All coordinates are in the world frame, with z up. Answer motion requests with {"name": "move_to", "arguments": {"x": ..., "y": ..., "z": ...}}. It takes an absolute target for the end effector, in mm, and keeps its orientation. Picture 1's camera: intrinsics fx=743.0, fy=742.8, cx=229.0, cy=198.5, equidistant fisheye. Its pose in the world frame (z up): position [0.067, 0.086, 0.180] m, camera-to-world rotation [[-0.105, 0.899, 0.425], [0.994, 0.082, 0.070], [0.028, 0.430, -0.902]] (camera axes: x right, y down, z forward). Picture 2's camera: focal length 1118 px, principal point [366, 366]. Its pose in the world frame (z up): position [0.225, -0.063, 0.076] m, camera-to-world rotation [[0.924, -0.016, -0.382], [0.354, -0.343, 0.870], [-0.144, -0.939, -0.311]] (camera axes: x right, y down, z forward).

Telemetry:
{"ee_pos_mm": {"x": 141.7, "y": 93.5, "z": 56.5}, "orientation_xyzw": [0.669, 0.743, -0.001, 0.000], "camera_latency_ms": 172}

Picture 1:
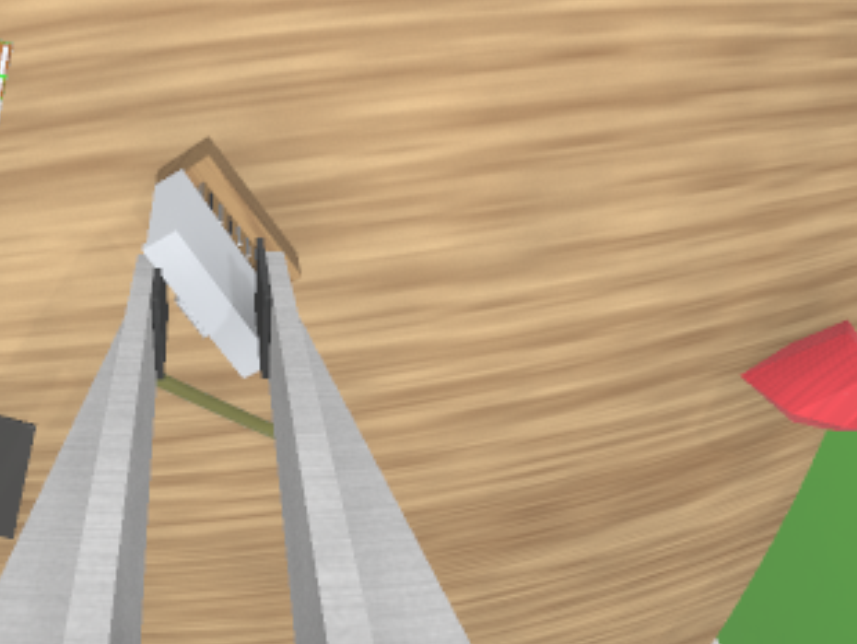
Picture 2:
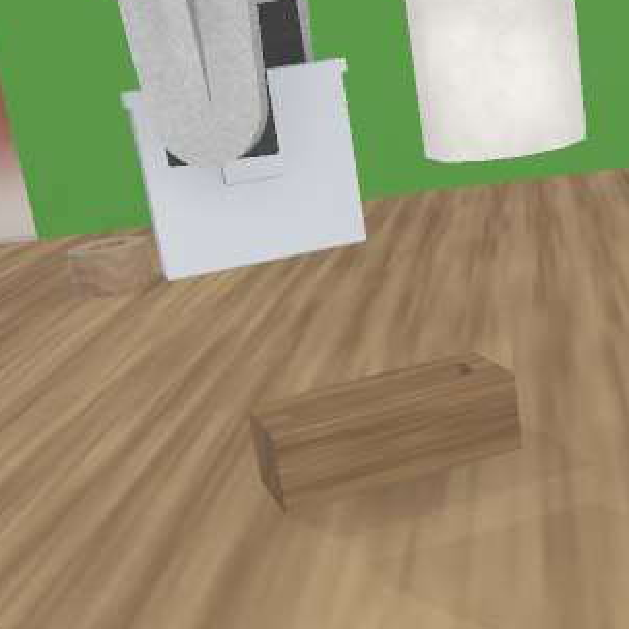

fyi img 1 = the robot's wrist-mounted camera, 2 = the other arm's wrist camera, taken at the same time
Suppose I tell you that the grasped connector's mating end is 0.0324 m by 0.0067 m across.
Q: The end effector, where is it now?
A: {"x": 141.7, "y": 93.5, "z": 56.5}
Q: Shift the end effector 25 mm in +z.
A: {"name": "move_to", "arguments": {"x": 141.7, "y": 93.5, "z": 81.5}}
